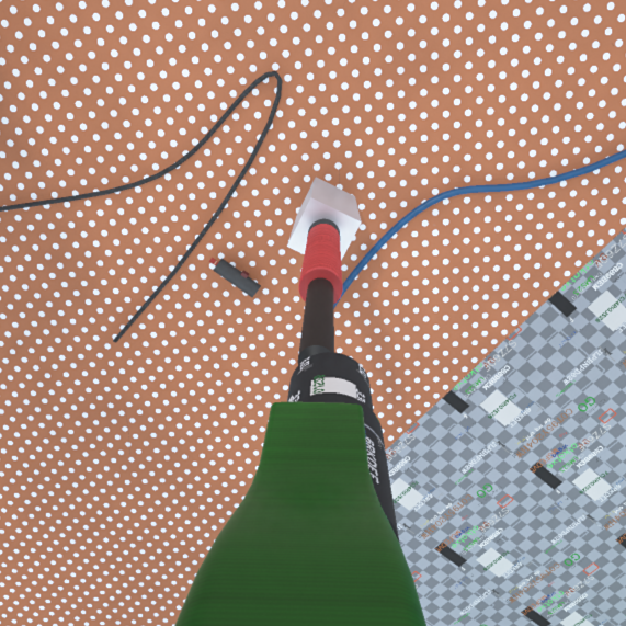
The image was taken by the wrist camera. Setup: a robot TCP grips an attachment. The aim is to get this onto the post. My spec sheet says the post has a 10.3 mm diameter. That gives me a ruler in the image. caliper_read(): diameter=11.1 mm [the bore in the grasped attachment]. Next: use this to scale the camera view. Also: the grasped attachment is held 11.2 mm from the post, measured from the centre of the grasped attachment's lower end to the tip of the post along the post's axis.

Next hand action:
Shift the attachment 3.9 mm to the left. Then guide it straight on.
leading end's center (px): (329, 387)
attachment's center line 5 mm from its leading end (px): (329, 398)
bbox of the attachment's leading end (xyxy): [289, 351, 369, 422]
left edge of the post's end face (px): (304, 365)
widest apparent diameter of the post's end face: 23 px
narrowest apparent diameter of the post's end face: 20 px
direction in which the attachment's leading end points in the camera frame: [0.00, -0.29, 0.96]
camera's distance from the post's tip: 14.5 cm
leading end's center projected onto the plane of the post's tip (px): (329, 366)
